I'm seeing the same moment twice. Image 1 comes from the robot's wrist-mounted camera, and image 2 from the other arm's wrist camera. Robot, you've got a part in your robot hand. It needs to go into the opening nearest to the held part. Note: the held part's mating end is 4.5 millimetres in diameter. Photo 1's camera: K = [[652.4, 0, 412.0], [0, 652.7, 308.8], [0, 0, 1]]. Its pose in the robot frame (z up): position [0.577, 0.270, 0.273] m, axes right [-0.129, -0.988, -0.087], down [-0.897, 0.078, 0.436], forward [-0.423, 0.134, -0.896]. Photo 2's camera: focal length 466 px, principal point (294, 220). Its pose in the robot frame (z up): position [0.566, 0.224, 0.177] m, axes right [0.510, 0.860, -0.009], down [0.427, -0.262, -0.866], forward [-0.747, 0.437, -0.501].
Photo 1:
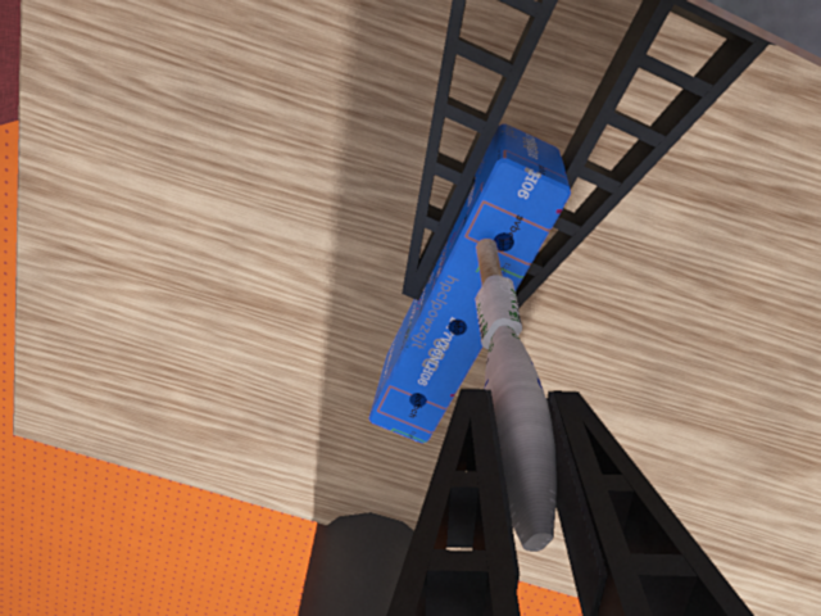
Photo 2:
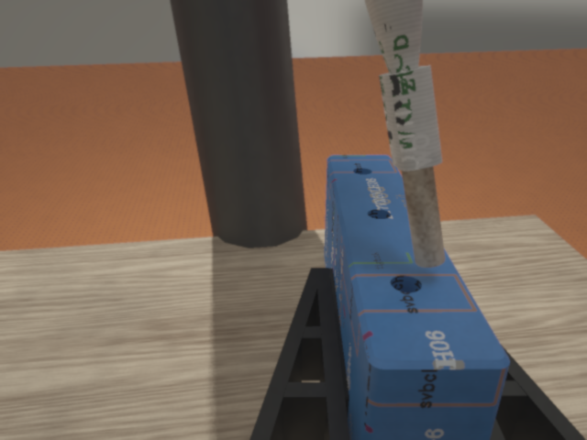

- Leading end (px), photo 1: (486, 246)
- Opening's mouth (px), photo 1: (503, 242)
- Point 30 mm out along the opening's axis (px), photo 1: (503, 306)
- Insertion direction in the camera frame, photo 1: [0.12, -0.49, 0.87]
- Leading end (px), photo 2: (430, 261)
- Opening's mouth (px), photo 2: (406, 283)
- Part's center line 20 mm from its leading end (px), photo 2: (412, 132)
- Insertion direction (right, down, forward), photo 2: [0.00, 0.90, 0.44]
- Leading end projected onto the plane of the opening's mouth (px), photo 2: (427, 278)
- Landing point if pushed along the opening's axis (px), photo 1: (486, 240)
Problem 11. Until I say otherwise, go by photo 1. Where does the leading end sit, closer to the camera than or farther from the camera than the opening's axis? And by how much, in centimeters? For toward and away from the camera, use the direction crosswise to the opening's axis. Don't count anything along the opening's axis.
0.03 cm closer
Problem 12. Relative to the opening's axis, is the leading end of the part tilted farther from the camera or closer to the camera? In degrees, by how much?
12.9 degrees closer
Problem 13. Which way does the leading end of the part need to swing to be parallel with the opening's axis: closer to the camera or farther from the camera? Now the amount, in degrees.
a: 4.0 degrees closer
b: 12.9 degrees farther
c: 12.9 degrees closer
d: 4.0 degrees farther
b
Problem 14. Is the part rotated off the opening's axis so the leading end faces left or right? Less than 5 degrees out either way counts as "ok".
Left
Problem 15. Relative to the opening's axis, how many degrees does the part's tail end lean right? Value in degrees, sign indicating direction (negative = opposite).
7.4
